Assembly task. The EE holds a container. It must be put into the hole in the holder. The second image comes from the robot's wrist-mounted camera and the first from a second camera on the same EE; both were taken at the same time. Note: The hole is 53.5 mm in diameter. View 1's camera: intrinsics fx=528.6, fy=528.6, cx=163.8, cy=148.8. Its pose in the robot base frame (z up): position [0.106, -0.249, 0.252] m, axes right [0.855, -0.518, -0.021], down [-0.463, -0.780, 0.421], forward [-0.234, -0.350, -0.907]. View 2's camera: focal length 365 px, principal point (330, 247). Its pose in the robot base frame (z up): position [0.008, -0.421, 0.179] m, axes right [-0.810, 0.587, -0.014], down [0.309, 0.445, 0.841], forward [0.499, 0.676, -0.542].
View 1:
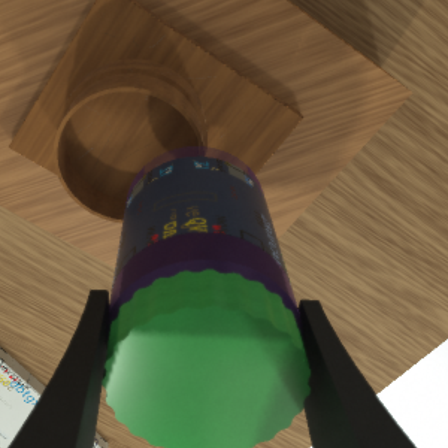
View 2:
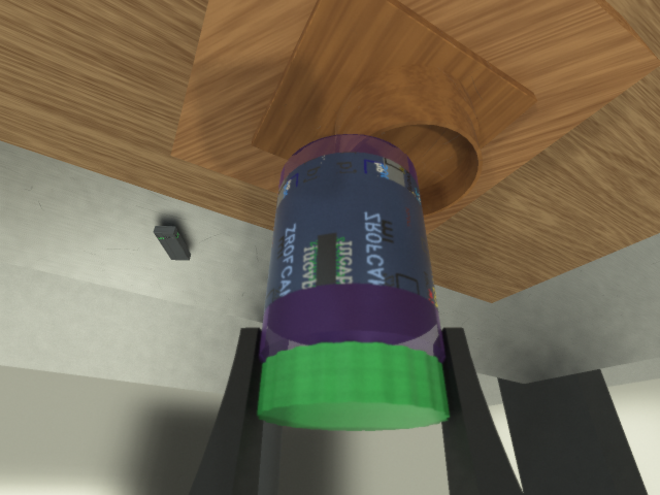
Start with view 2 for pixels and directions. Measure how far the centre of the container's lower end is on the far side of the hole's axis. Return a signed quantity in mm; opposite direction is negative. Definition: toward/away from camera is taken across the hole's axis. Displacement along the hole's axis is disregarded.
-14.1

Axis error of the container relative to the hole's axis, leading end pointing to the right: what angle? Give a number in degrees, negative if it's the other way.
0

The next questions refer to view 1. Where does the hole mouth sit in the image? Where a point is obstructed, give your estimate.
(129, 159)

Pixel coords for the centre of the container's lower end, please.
(195, 205)

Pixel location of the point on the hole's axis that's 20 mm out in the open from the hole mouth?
(124, 185)

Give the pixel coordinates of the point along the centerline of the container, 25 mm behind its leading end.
(197, 246)

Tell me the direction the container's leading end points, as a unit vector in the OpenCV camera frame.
[0.02, -0.42, 0.91]

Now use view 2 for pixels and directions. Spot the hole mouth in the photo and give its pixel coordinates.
(408, 178)

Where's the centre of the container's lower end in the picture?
(347, 184)

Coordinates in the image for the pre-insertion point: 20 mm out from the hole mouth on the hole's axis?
(414, 217)

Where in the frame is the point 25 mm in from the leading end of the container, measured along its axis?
(348, 241)

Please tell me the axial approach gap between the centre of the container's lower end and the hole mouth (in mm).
12.7 mm

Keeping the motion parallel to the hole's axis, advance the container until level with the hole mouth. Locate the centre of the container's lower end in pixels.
(347, 159)

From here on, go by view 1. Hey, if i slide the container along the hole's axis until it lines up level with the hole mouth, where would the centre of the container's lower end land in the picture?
(194, 188)
